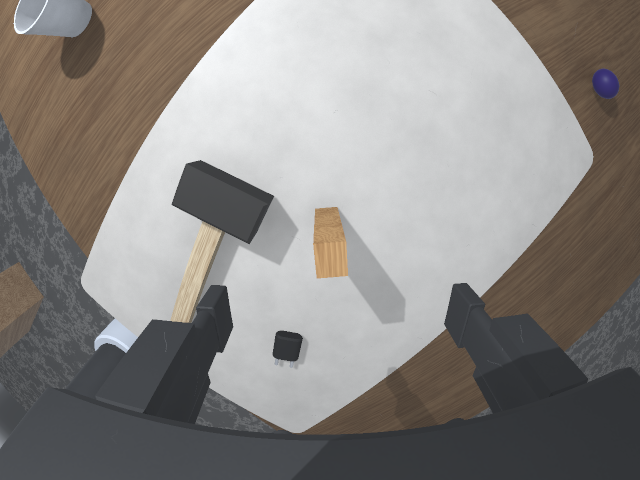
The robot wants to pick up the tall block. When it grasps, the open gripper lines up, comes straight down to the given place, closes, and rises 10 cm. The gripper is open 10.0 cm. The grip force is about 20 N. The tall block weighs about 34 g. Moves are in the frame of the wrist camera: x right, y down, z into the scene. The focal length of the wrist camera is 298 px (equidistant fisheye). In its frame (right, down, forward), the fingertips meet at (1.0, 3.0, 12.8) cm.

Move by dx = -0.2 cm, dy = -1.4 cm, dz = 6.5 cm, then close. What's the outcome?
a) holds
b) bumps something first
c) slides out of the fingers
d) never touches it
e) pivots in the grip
d
